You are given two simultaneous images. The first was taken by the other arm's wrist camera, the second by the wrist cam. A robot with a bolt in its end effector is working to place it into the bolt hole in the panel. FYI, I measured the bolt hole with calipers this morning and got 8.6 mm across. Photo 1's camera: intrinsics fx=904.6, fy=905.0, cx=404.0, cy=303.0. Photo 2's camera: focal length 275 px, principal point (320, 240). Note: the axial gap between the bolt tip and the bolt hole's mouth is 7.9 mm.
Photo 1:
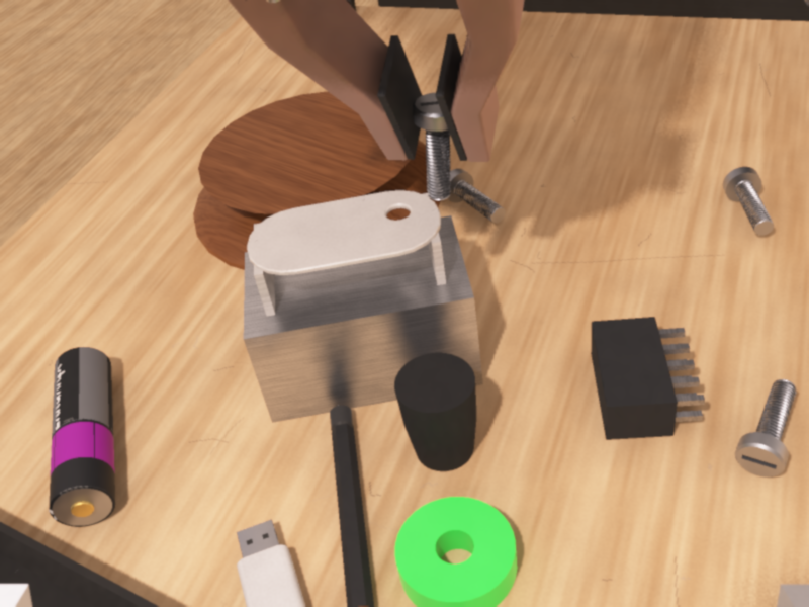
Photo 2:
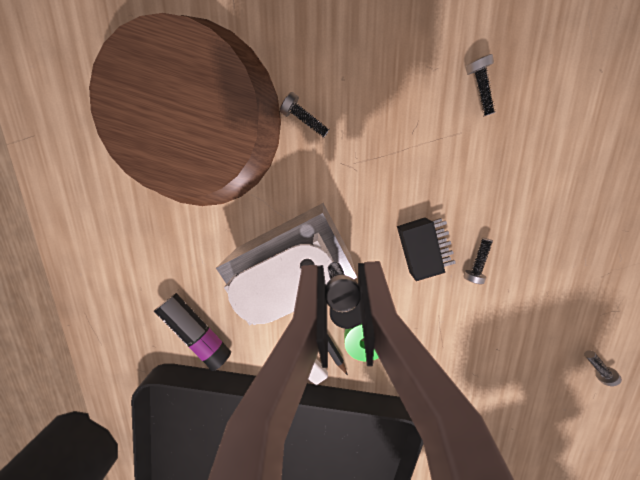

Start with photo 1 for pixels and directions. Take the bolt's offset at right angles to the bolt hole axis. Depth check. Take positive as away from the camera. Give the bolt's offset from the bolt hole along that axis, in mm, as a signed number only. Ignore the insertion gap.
-5
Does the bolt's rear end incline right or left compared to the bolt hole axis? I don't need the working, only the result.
right
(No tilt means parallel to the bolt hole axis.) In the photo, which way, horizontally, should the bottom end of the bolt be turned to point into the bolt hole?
Right
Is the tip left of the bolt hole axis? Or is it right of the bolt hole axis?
right
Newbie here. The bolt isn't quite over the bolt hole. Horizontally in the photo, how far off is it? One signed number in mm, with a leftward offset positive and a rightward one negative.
-15 mm
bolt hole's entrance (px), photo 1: (398, 211)
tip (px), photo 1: (439, 194)
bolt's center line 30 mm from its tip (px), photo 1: (437, 115)
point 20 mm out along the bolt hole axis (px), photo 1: (390, 163)
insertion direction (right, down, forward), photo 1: [0.13, 0.74, 0.66]
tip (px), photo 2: (334, 268)
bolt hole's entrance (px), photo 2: (307, 266)
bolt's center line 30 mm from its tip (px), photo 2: (342, 292)
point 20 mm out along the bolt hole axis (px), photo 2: (304, 280)
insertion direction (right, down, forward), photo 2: [0.02, -0.28, 0.96]
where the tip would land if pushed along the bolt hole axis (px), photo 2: (334, 263)
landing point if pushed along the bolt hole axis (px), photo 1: (441, 213)
